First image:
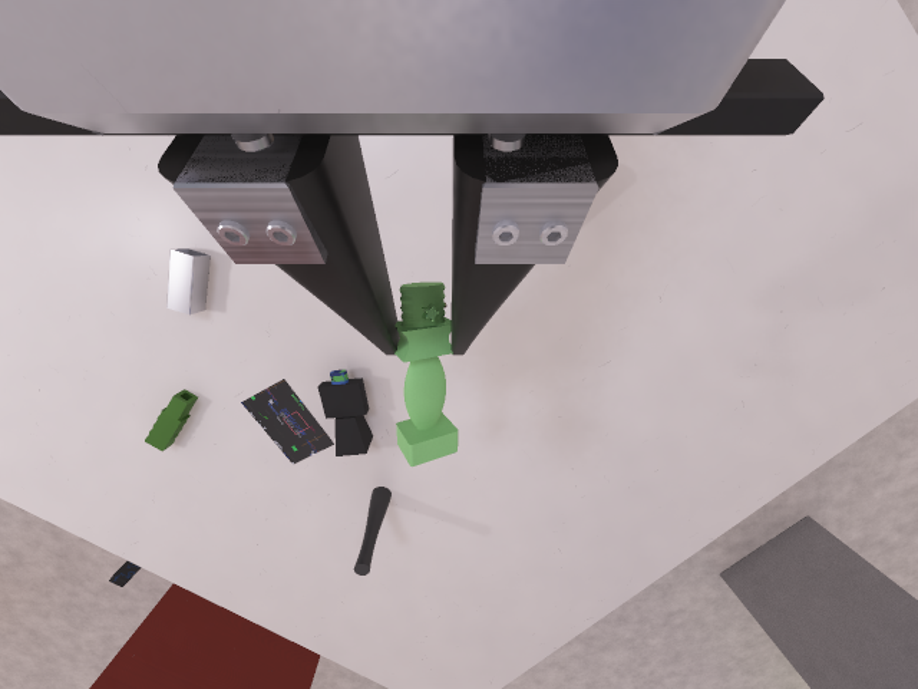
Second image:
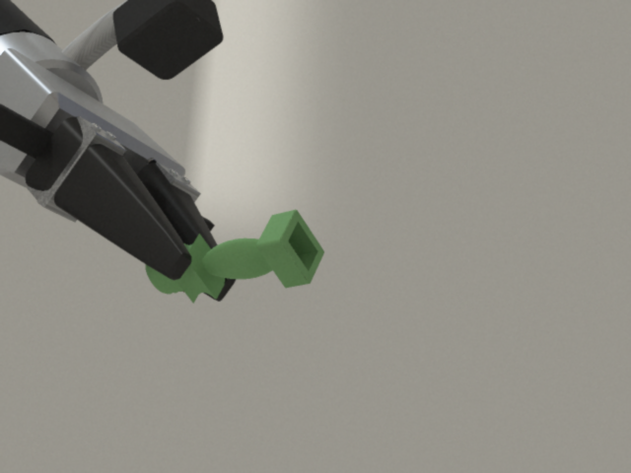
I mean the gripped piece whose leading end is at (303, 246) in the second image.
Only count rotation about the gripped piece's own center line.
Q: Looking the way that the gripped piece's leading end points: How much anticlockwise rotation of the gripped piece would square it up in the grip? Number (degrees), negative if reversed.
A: -27

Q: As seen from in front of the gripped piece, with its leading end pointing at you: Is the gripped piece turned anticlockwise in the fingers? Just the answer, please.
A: No

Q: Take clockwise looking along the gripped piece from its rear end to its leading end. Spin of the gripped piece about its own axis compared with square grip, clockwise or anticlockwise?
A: Anticlockwise
